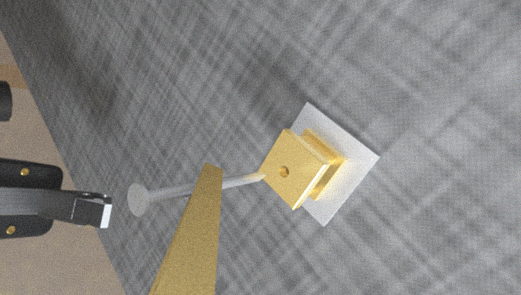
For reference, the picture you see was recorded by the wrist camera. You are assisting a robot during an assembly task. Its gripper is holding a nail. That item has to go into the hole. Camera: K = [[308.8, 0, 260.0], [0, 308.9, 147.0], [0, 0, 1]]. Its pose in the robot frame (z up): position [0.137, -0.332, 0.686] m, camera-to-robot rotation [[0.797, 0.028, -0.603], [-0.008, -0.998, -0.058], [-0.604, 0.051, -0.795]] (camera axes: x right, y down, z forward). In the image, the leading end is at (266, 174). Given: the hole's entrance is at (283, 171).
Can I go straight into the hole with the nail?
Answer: Yes. It's lined up and straight, so guide it straight in.

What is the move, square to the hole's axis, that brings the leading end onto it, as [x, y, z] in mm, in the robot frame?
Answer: [0.4, -0.3, 0.0]

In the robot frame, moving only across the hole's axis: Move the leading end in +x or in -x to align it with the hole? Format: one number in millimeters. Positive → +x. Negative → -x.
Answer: 0

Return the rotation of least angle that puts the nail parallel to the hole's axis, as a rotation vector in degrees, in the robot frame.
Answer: [0, 0, 0]

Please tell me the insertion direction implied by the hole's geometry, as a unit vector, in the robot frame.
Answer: [0.00, 0.00, -1.00]
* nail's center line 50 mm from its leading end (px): (167, 193)
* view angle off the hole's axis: 34°
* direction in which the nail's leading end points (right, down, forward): [0.60, -0.05, 0.80]
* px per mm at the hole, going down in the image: 2.2
